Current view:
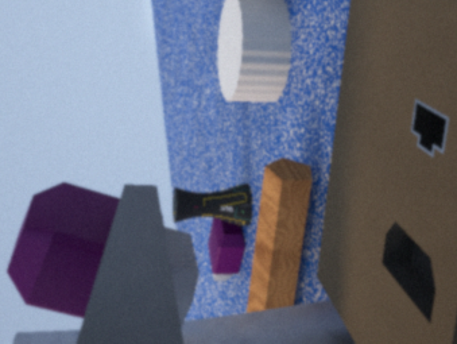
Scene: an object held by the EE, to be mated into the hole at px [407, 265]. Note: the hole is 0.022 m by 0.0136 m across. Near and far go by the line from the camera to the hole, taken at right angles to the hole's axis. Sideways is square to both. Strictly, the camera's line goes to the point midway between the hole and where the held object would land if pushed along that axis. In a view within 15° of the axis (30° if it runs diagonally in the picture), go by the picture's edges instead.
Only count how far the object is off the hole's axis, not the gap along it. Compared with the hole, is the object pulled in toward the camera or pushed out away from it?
Pushed out

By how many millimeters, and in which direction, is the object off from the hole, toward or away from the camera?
14 mm away from the camera

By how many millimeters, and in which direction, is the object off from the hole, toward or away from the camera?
14 mm away from the camera

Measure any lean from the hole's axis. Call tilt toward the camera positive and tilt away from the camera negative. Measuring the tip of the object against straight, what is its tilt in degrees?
-10.2°

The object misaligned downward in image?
Yes

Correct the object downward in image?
No

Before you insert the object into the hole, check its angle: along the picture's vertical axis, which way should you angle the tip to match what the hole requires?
Up

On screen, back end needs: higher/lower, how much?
Lower, 14.4°
